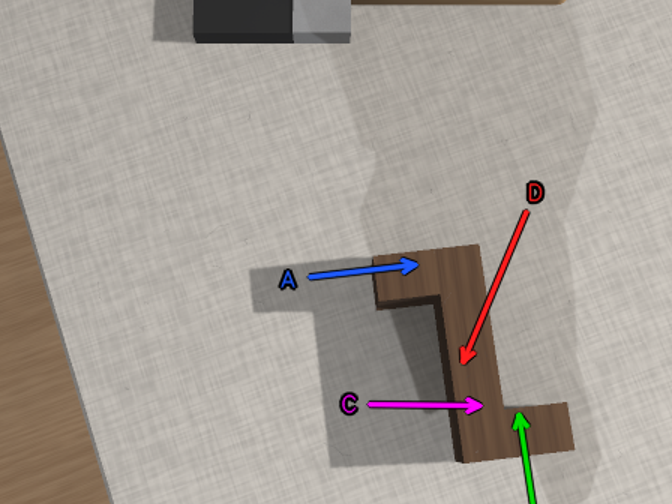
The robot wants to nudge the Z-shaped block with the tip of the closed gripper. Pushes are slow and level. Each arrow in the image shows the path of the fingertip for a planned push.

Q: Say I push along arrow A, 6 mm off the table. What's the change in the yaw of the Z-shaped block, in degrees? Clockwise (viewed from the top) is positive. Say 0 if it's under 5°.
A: 18

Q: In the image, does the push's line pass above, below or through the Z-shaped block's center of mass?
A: Above it

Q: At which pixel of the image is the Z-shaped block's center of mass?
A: (466, 354)

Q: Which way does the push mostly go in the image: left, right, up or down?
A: right
